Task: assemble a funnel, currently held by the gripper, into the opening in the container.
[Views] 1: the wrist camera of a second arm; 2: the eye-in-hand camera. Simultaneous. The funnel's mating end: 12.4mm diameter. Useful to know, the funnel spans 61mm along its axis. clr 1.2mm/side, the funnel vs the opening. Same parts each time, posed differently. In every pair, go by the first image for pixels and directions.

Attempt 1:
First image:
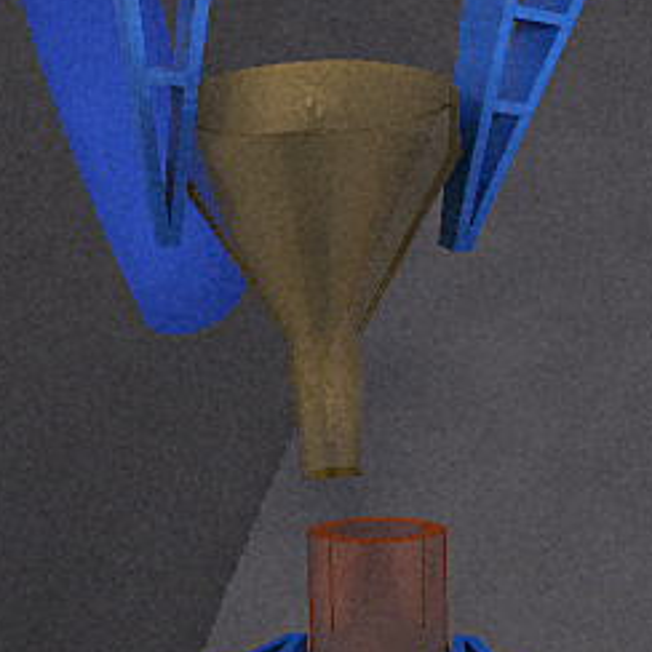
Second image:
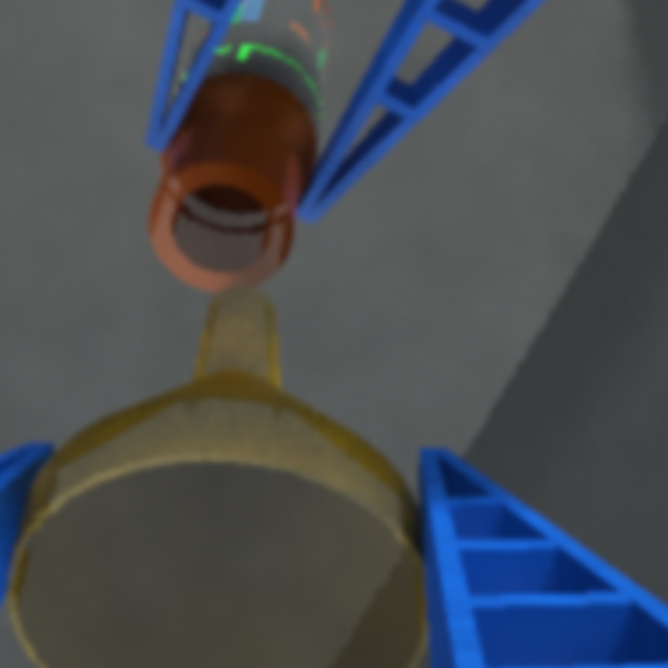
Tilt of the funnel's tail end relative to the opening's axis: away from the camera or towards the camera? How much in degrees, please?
Away, 1°
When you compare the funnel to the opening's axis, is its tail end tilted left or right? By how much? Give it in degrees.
Left, 3°
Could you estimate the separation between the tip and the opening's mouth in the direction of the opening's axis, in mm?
7.5 mm

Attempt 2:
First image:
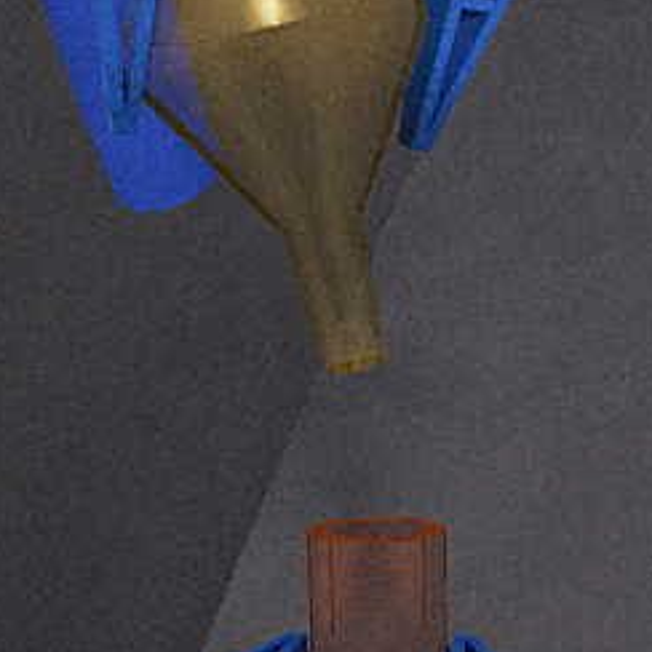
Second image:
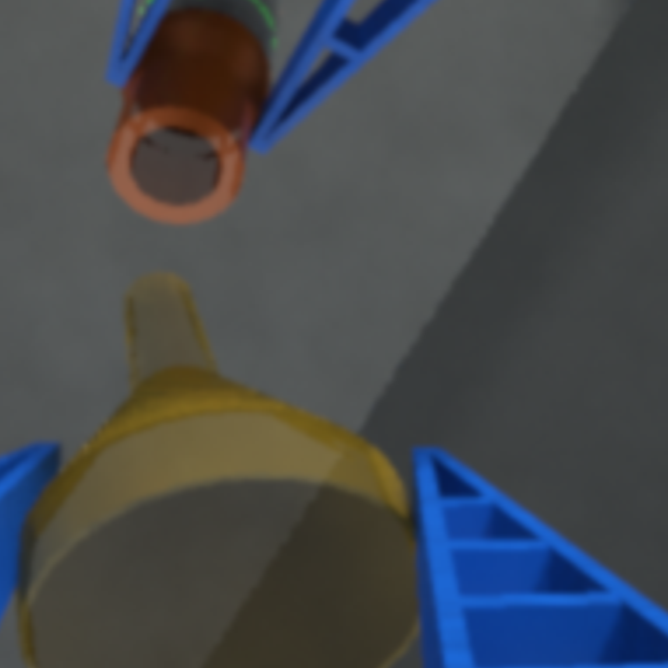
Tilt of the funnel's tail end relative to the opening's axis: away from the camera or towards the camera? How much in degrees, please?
Towards, 6°
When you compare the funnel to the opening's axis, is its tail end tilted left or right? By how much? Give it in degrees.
Left, 13°
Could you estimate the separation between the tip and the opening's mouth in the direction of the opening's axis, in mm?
24.8 mm

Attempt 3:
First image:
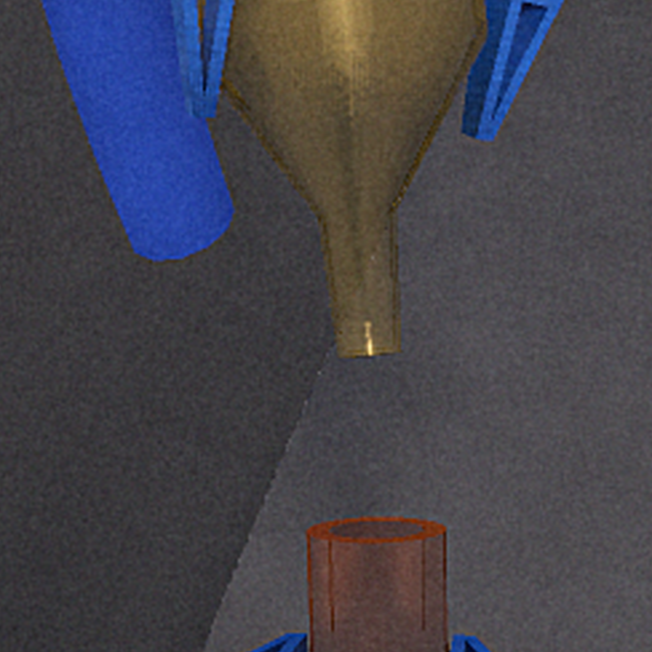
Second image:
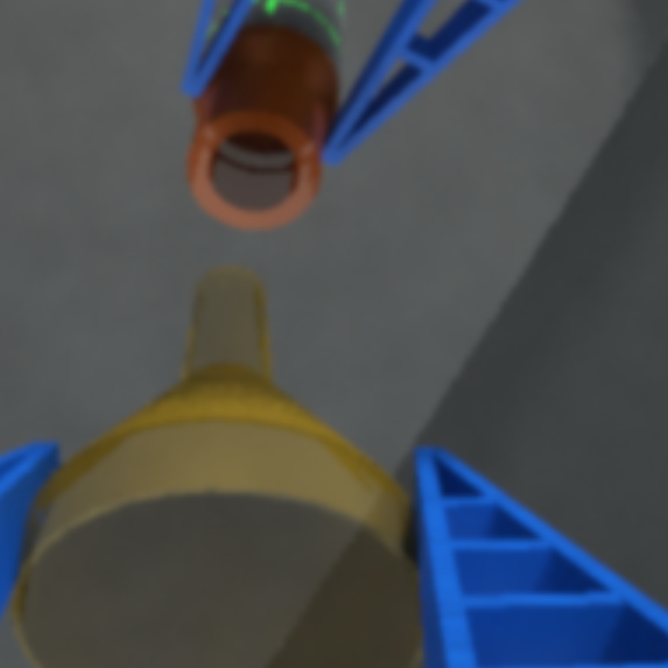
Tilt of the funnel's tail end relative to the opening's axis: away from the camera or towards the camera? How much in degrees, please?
Away, 2°
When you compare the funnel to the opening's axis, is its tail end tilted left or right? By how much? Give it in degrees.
Left, 5°
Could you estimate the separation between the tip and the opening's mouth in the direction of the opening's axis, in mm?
26.6 mm

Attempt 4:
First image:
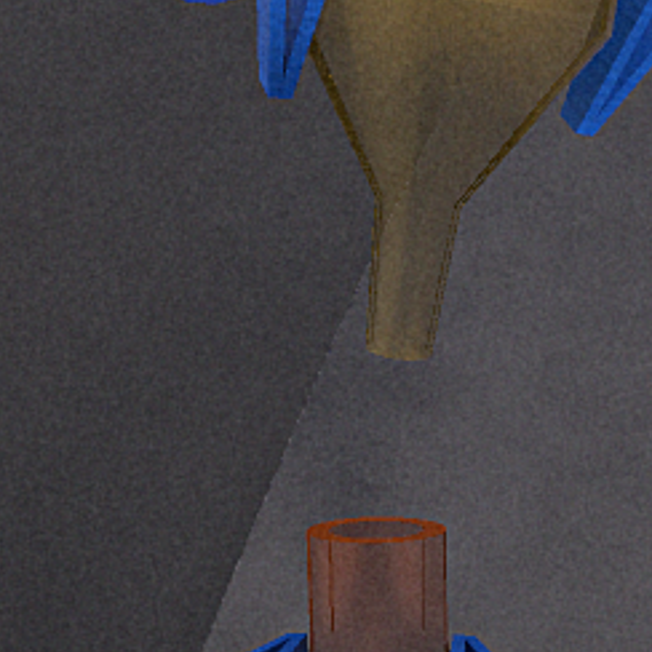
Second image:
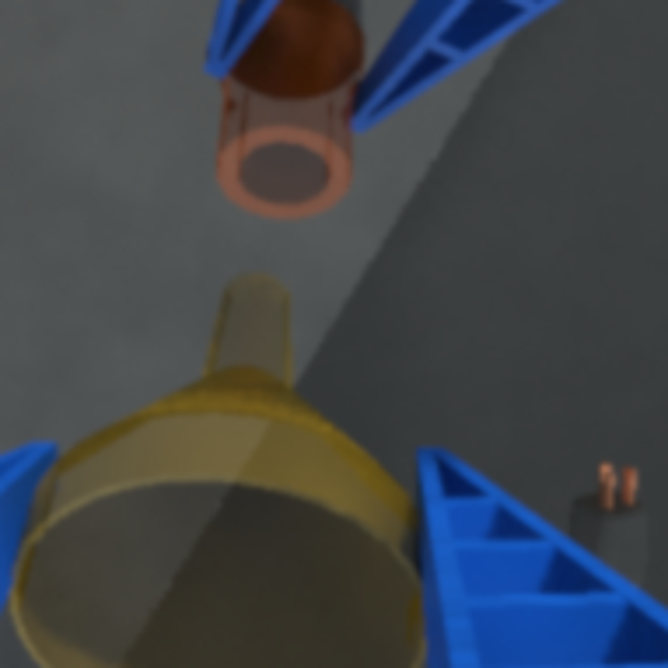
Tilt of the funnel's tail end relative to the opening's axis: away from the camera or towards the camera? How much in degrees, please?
Towards, 15°
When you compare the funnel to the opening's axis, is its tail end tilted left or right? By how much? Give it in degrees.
Right, 7°
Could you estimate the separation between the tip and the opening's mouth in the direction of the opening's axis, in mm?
27.4 mm

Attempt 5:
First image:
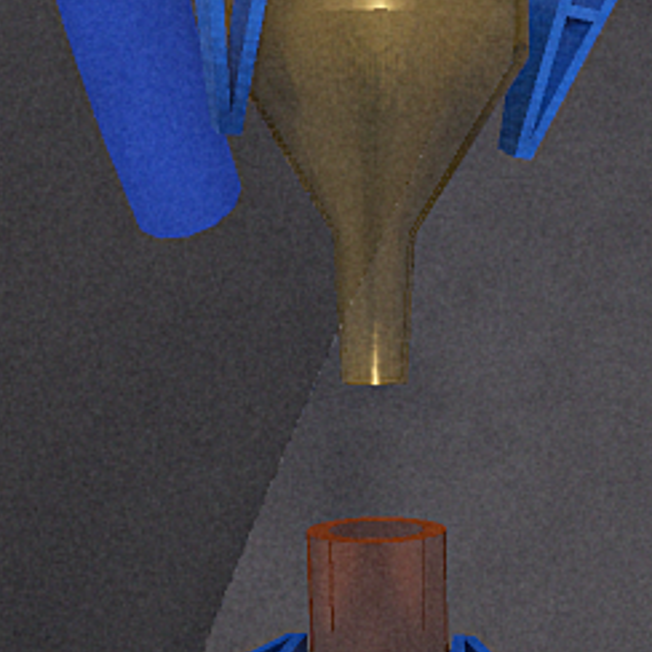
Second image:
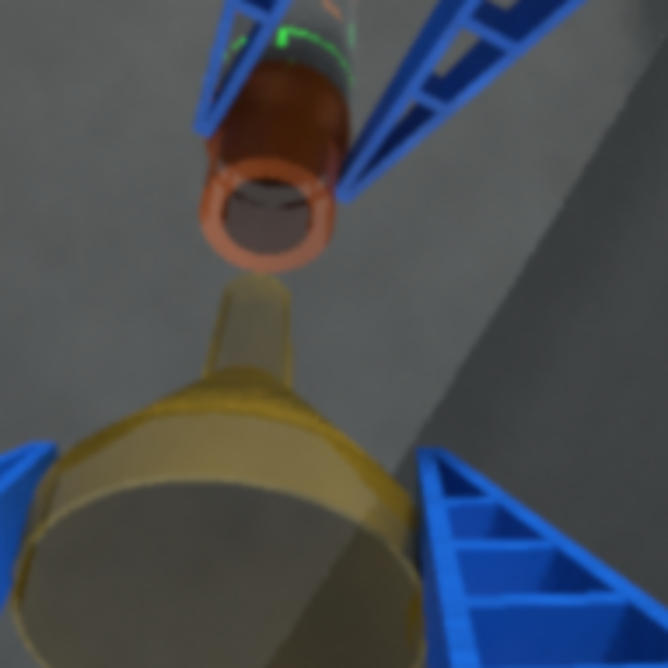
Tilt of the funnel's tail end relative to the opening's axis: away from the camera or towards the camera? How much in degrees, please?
0°
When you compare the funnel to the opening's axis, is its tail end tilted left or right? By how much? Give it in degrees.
0°
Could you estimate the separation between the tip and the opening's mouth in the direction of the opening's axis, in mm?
22.5 mm

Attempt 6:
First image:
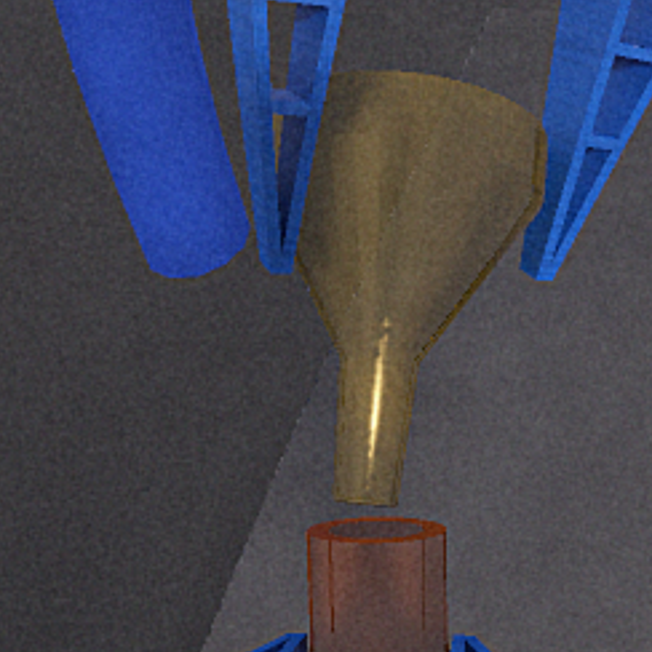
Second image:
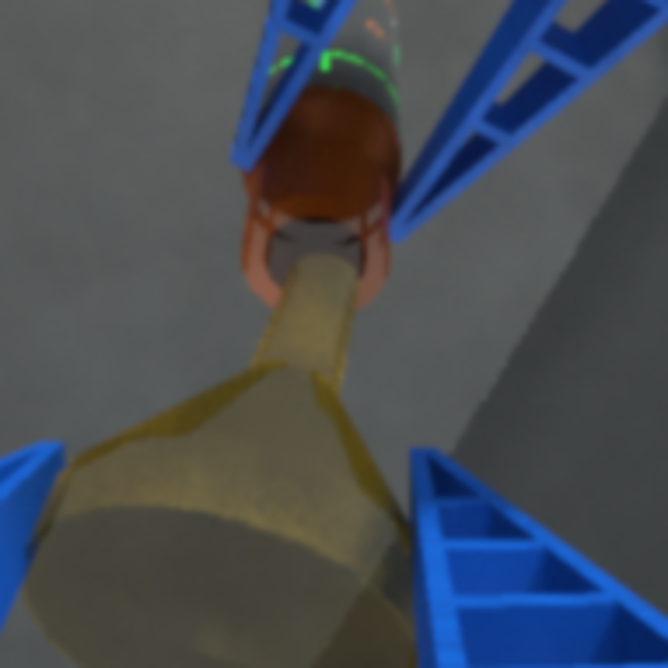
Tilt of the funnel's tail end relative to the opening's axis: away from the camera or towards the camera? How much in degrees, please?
Away, 11°
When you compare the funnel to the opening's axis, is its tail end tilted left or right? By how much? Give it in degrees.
Right, 6°
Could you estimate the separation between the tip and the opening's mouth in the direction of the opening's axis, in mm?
3.9 mm
